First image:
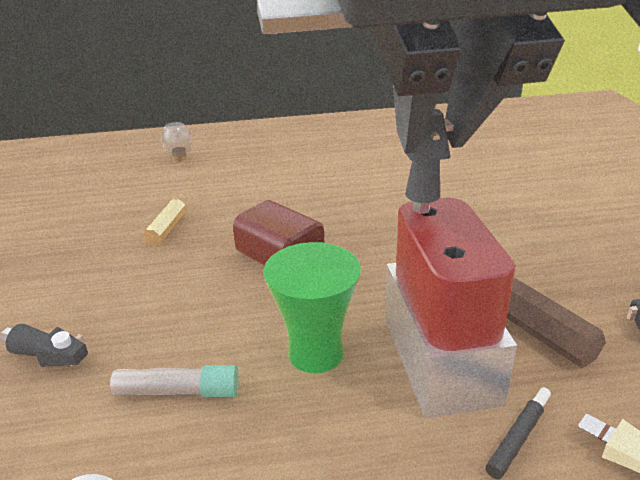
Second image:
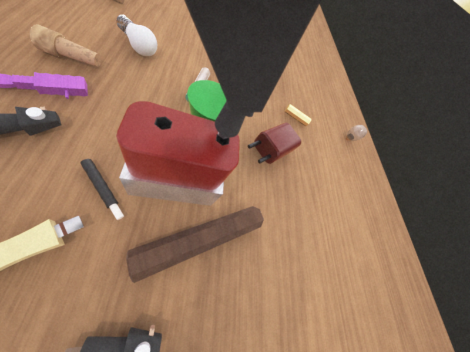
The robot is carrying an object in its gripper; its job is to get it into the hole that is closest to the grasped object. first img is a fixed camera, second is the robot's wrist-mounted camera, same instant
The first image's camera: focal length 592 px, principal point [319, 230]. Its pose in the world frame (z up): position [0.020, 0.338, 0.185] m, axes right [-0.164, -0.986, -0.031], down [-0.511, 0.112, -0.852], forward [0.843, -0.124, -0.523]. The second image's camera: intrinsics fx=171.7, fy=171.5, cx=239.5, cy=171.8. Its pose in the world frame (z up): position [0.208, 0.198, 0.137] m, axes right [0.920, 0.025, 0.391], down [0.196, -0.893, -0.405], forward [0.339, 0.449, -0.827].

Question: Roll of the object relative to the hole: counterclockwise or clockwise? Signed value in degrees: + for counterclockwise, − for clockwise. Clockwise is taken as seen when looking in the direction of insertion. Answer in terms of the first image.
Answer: 2
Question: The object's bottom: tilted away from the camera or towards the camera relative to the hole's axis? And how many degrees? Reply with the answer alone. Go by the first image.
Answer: Away, 1°
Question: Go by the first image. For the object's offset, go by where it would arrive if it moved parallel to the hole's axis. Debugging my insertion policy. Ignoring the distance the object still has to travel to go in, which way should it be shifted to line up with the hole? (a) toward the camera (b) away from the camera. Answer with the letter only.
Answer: b
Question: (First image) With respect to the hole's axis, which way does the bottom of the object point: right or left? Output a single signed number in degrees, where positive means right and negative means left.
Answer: -2
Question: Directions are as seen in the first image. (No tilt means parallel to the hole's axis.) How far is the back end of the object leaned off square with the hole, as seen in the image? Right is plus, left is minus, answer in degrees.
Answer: 2°
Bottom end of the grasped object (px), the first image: [421, 209]
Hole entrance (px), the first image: [427, 211]
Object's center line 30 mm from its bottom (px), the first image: [427, 144]
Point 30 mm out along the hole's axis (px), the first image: [432, 146]
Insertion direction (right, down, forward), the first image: [0.03, 0.85, 0.52]
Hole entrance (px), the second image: [222, 139]
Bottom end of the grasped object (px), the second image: [223, 133]
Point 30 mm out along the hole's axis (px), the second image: [244, 100]
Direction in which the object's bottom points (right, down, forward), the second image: [-0.36, 0.39, 0.84]
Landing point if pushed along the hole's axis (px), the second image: [222, 135]
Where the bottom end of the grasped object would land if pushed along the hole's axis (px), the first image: [420, 212]
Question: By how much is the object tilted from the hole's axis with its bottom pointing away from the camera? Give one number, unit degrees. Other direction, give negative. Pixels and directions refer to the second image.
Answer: 2
